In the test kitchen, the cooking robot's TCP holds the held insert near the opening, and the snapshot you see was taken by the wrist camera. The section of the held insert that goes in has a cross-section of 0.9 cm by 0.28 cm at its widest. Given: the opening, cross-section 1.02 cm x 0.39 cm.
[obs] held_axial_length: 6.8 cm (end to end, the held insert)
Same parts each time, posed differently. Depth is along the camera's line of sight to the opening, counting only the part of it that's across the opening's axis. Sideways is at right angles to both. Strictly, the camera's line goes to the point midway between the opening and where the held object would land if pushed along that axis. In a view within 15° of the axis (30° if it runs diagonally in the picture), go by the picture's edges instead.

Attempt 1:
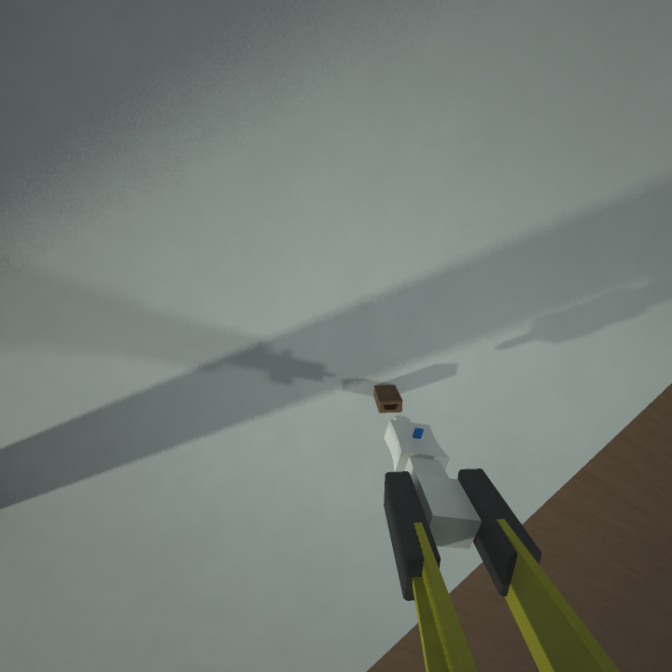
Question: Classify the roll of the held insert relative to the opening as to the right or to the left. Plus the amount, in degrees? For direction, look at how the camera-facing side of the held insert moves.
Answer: right, 12°

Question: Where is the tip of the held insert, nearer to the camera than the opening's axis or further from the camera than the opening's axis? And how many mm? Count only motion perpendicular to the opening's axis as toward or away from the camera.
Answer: nearer, 2.0 mm

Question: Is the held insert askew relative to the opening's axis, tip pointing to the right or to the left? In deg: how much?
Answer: 0°

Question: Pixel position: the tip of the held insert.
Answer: (400, 416)

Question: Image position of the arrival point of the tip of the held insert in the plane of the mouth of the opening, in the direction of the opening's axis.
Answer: (394, 402)

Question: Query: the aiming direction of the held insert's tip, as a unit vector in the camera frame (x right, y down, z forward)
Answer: [-0.03, -0.30, 0.95]

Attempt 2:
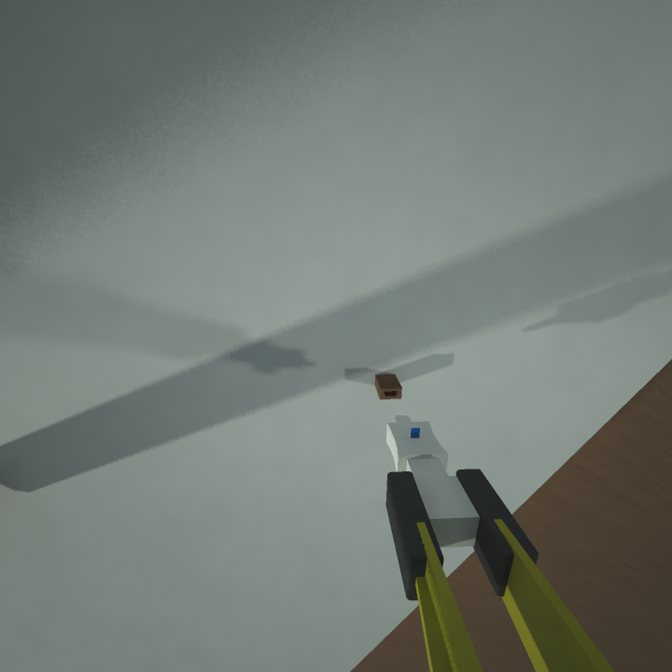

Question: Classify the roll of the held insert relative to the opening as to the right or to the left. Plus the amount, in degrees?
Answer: 0°

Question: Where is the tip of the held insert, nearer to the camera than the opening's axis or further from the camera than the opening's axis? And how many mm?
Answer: 0.0 mm

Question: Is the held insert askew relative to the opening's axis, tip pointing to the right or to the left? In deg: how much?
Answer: 0°

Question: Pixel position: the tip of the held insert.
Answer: (400, 416)

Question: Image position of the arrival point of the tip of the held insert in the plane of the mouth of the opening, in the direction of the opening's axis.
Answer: (390, 393)

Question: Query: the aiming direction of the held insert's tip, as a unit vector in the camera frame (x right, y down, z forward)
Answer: [-0.03, -0.30, 0.95]

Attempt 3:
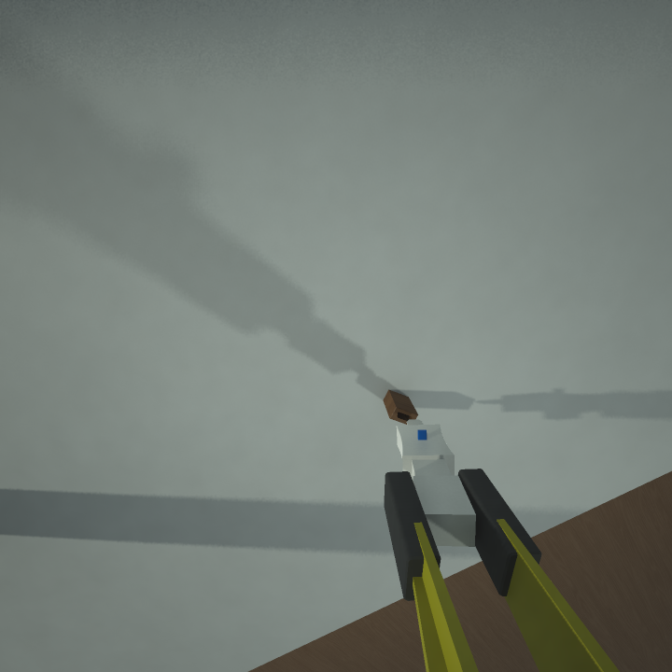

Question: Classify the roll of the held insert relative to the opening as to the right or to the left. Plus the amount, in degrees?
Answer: left, 28°

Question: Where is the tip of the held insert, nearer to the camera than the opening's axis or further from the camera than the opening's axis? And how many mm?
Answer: further, 2.5 mm

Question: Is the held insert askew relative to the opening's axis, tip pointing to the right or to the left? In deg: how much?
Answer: right, 5°

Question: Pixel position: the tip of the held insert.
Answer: (413, 420)

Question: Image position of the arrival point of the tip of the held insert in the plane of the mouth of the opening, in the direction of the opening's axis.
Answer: (411, 417)

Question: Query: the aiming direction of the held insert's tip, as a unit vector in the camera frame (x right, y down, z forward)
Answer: [0.10, -0.25, 0.96]

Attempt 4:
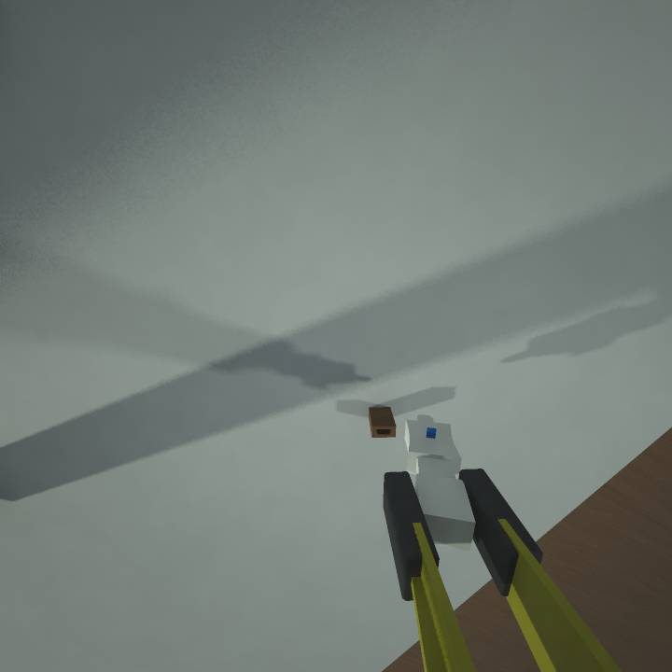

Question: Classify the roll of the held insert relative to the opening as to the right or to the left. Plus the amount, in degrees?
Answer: 0°

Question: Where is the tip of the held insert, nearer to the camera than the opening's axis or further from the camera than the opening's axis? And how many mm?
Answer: nearer, 8.3 mm

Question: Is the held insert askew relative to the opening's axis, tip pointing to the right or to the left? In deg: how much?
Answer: right, 10°

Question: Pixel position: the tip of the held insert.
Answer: (424, 416)

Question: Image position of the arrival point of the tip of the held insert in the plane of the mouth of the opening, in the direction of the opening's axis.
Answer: (420, 409)

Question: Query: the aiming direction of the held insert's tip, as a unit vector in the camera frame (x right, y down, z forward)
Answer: [0.20, -0.31, 0.93]

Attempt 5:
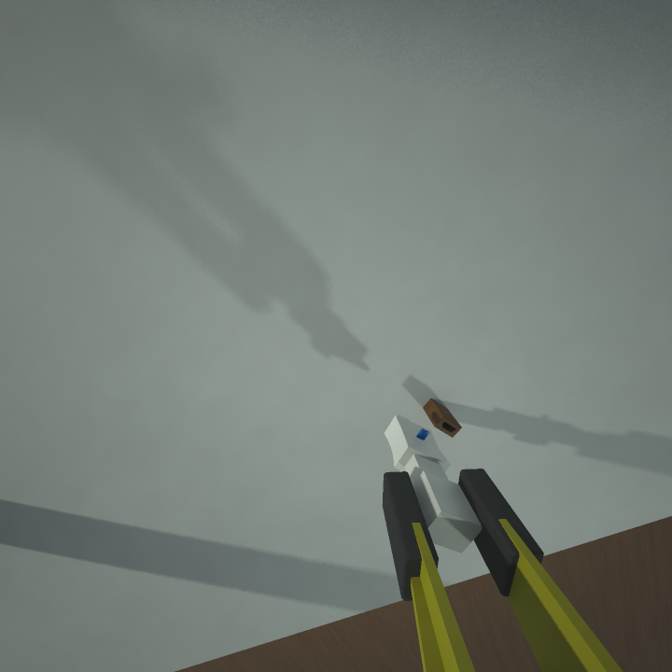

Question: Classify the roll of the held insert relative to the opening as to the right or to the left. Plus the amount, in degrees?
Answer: left, 8°

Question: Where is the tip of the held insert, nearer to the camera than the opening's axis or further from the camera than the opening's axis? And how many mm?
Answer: nearer, 23.8 mm

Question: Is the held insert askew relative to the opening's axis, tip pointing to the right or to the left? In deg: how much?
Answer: 0°

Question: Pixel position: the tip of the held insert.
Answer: (401, 416)

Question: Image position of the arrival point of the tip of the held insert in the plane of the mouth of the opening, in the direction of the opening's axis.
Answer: (400, 414)

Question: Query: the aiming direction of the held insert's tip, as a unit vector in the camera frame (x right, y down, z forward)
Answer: [-0.03, -0.30, 0.95]

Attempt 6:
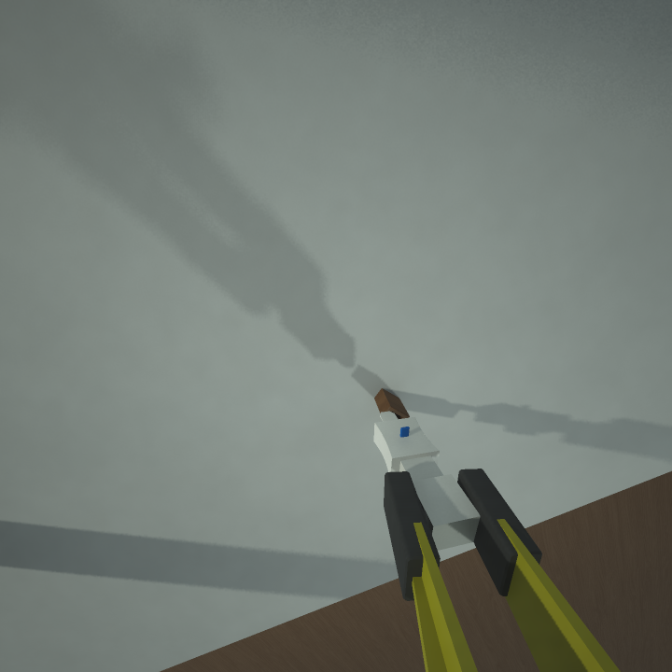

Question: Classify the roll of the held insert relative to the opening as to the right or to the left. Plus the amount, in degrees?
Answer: left, 34°

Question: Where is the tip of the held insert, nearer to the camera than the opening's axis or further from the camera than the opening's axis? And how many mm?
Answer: nearer, 7.5 mm

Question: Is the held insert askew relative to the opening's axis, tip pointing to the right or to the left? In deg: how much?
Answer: left, 4°

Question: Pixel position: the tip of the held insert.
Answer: (385, 412)

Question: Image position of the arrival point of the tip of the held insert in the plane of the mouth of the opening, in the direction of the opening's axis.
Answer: (384, 410)

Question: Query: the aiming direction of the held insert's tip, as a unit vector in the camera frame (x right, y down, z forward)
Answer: [-0.19, -0.36, 0.92]

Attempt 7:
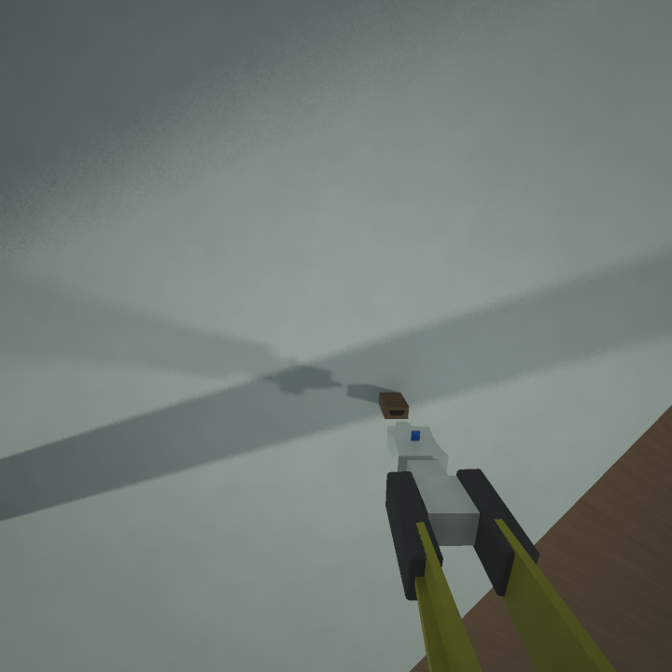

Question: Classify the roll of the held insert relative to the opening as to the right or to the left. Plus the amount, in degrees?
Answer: 0°

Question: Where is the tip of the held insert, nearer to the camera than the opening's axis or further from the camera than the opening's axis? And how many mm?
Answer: nearer, 0.2 mm

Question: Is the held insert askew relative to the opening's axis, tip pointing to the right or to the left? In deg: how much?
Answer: 0°

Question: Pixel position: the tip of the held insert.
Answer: (401, 422)

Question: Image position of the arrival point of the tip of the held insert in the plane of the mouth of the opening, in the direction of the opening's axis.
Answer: (396, 413)

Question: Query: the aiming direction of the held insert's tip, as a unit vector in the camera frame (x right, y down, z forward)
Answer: [-0.02, -0.22, 0.97]

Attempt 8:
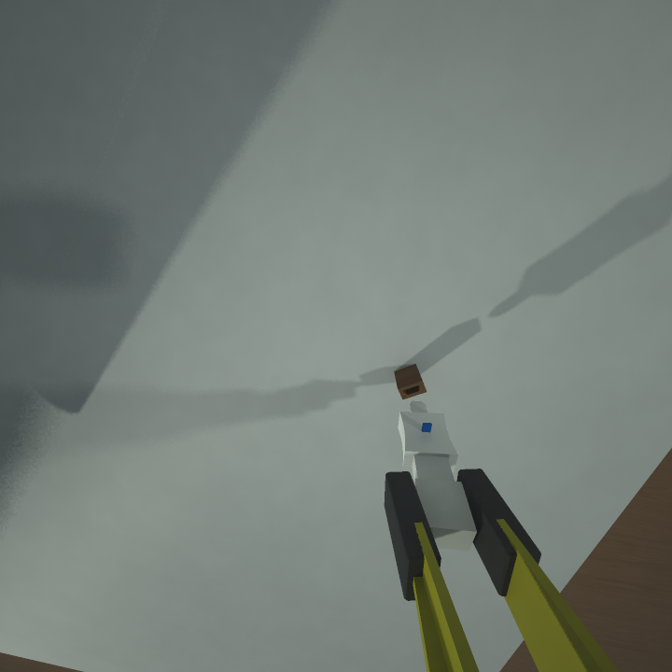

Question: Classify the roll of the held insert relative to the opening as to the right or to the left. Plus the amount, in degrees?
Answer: right, 24°

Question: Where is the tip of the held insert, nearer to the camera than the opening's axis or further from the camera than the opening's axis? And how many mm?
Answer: further, 3.6 mm

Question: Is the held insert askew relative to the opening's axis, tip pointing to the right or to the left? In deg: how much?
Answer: right, 3°

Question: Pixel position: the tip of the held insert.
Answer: (416, 402)

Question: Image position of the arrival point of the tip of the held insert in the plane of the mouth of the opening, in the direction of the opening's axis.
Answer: (414, 395)

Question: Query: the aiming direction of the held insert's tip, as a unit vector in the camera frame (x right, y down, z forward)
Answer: [0.11, -0.49, 0.87]
